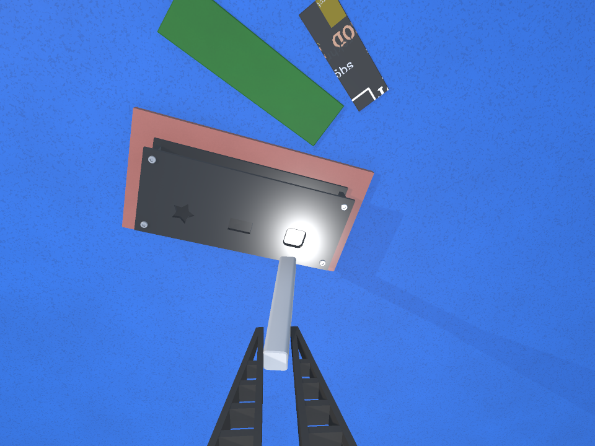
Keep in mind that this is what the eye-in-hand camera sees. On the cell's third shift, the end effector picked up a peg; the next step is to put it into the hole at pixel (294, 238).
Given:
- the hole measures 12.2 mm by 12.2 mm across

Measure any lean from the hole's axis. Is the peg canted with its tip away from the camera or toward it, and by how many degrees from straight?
Tip away from the camera, 5°
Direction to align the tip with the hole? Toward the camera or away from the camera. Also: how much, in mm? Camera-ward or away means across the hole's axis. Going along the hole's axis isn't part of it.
Toward, 16 mm
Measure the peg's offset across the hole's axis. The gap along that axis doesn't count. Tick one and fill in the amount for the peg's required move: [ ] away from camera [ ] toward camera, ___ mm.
Toward camera, 16 mm
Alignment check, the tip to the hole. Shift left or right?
Right
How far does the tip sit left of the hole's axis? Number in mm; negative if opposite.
6
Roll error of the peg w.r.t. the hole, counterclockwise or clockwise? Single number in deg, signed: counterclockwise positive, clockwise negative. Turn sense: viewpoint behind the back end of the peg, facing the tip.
15
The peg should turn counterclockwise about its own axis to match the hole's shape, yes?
No
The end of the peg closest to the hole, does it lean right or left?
It leans right.
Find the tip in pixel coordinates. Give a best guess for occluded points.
[287, 263]
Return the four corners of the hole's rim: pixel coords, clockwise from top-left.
[288, 228], [306, 232], [300, 248], [282, 244]
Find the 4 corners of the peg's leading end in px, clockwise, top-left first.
[280, 256], [295, 257], [295, 270], [280, 269]
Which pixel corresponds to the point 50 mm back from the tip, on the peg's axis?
[281, 310]
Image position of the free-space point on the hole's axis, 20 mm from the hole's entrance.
[297, 254]
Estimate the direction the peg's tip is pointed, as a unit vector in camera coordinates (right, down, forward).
[0.06, -0.39, 0.92]
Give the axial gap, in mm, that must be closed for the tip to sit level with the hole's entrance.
4 mm
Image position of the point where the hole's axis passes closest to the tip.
[295, 241]
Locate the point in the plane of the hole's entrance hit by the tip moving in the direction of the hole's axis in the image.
[287, 260]
